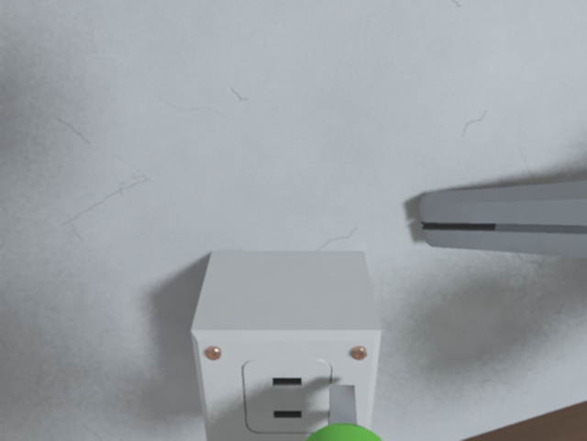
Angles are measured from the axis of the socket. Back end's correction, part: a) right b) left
a

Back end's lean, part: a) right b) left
b

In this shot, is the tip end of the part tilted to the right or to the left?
It's tilted to the right.

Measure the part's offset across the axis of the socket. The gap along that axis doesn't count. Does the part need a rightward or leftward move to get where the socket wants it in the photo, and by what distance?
Leftward, 14.0 mm

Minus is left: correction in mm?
-14.0 mm

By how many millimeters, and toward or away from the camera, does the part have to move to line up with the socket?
2.7 mm away from the camera.
